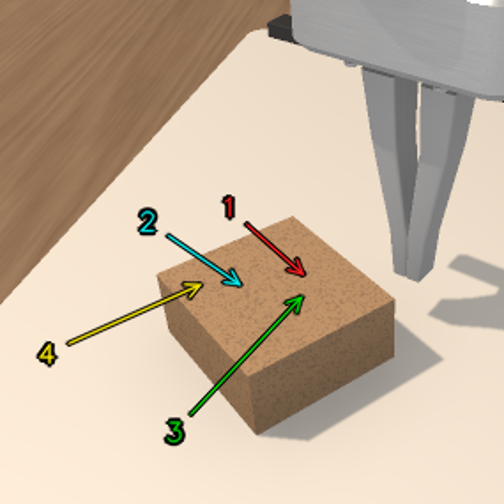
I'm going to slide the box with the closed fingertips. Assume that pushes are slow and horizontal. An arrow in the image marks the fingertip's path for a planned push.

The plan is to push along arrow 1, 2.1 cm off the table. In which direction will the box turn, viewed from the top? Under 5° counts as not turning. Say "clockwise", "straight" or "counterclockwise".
clockwise
